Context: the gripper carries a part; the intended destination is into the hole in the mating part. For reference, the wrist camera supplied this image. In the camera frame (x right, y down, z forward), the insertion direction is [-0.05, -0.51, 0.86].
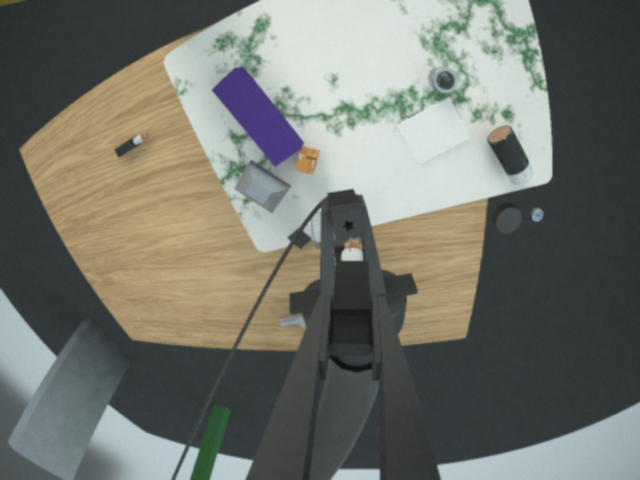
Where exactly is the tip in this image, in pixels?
[352, 243]
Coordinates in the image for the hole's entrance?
[348, 226]
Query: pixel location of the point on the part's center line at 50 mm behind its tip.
[351, 315]
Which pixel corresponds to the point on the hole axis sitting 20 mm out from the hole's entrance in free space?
[354, 244]
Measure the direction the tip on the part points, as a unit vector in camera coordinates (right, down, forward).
[0.09, -0.52, 0.85]
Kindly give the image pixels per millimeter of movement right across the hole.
1.8
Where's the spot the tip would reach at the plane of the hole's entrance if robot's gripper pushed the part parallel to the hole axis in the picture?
[346, 223]
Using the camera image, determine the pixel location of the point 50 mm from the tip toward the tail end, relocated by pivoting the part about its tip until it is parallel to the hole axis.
[371, 313]
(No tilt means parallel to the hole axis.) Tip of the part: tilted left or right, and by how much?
Right by 8°
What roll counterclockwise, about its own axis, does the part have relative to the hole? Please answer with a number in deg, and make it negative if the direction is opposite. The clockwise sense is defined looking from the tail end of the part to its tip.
-6
